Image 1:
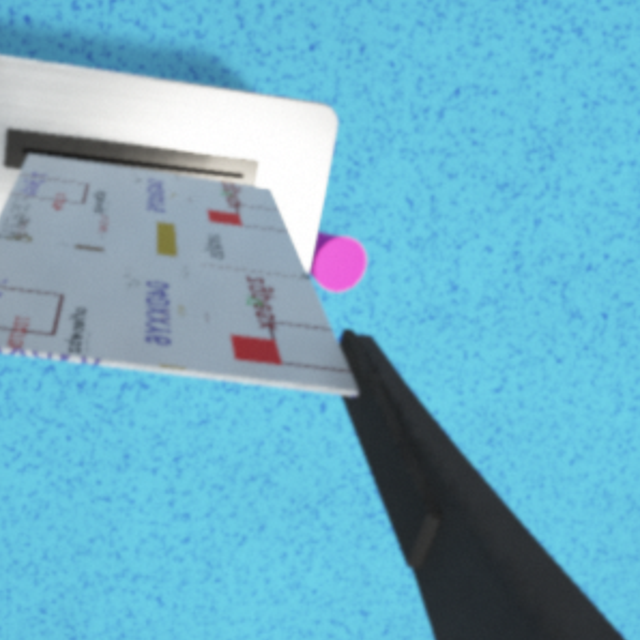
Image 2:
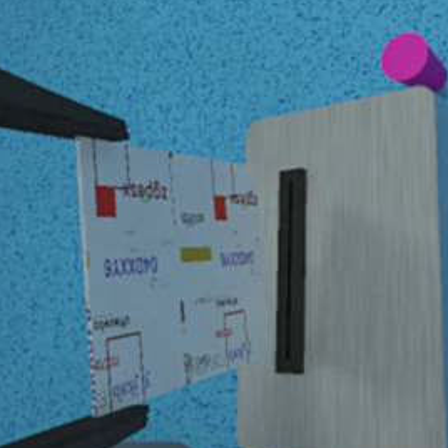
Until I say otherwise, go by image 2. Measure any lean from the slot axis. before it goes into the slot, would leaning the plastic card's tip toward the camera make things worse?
no
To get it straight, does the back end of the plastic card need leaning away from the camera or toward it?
Away from the camera
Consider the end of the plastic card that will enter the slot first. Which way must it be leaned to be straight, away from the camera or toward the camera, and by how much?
Toward the camera, 14°
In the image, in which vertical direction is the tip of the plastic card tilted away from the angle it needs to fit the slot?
Up
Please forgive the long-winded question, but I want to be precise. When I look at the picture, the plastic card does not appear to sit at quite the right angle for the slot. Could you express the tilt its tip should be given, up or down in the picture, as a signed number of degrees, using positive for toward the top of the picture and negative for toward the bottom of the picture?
-8°
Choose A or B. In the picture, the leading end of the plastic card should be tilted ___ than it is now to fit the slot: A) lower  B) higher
A
